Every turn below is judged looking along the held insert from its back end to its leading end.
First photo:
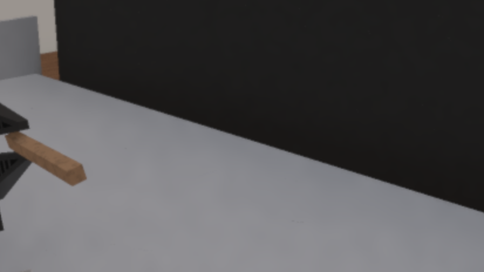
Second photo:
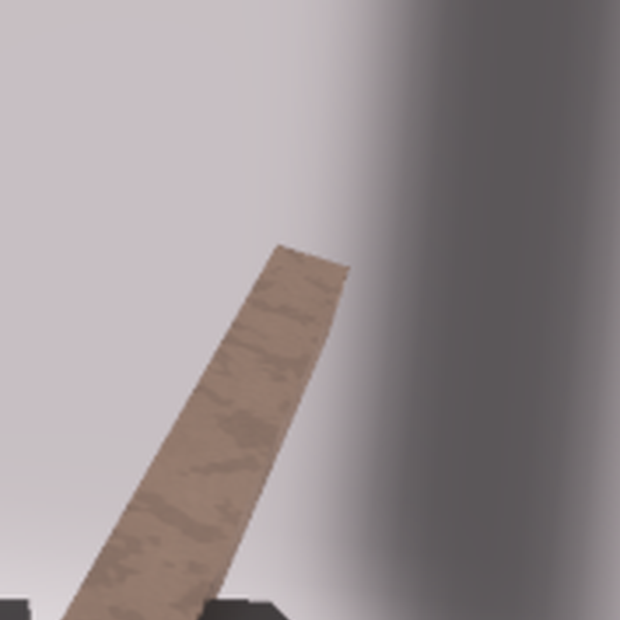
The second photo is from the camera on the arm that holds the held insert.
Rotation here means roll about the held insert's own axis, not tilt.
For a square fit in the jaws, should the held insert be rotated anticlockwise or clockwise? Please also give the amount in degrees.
anticlockwise, 14°
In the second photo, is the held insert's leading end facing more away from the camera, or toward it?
away
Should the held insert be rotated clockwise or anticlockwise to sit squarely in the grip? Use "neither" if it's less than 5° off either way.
anticlockwise
